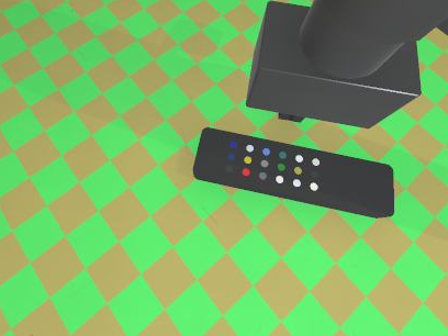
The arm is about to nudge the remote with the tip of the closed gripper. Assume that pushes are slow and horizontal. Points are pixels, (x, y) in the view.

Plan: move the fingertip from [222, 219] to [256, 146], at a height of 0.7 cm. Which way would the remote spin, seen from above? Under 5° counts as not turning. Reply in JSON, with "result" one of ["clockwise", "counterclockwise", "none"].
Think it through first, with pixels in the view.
In the view, it goes mostly up.
The center of mass is at [290, 172].
The push's line passes left of the center of mass.
Pushing up, left of the center of mass, turns it clockwise.
Answer: {"result": "clockwise"}
